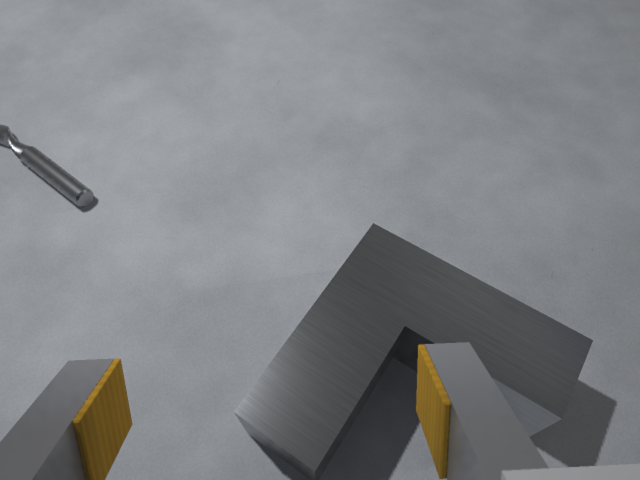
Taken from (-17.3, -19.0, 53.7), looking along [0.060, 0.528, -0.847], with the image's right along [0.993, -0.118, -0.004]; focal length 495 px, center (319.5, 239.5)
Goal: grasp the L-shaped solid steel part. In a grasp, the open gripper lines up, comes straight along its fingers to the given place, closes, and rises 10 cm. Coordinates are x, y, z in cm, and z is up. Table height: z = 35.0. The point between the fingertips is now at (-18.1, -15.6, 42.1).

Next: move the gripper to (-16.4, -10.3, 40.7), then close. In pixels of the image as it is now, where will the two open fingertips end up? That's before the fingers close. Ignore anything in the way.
(210, 230) and (424, 221)

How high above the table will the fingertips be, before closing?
5.7 cm

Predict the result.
The fingers miss it, and close on air.
